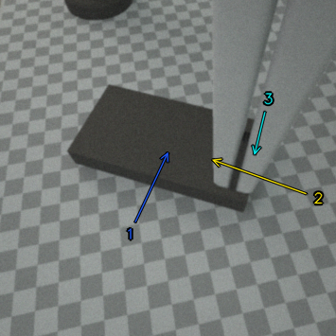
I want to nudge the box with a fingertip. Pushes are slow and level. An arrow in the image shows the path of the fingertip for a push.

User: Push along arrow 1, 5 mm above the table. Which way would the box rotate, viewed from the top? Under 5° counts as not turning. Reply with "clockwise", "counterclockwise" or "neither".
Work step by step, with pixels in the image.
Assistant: The push goes from [135, 222] to [167, 153].
In the image, it goes mostly up.
The center of mass is at [170, 142].
The push's line passes through the center of mass.
Pushing up, through the center of mass, slides it with almost no turn.
Answer: neither
